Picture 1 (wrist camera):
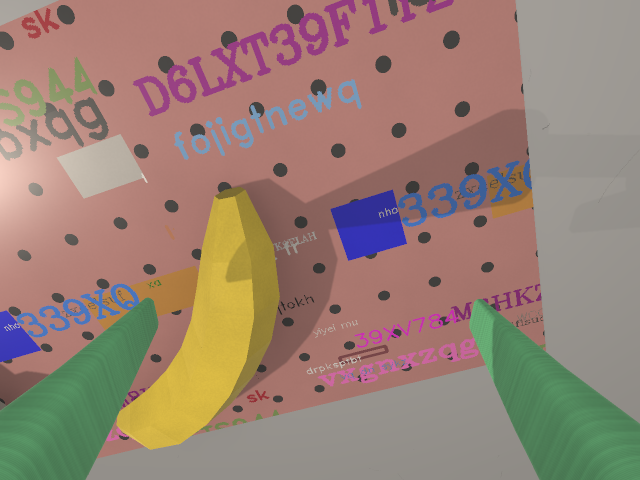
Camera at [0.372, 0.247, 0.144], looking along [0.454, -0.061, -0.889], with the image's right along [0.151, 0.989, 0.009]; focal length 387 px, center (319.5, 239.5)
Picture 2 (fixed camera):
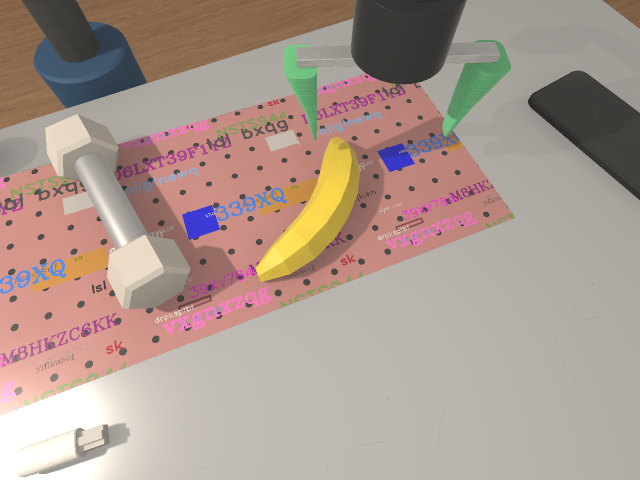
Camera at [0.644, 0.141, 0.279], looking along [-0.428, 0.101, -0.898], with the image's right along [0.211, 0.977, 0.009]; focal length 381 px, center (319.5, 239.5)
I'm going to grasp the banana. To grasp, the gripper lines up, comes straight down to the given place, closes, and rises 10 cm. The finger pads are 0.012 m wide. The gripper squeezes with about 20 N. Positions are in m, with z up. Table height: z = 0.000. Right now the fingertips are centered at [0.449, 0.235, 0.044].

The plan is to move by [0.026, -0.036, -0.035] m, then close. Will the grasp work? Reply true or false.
true

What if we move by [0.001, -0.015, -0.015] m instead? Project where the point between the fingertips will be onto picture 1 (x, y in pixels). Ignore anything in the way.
[275, 294]

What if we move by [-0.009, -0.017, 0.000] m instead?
[256, 296]

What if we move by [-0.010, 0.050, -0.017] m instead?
[453, 238]

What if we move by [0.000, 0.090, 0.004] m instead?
[611, 282]

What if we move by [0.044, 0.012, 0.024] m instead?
[373, 463]

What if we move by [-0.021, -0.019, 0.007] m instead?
[237, 277]

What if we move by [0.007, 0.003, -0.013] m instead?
[326, 303]
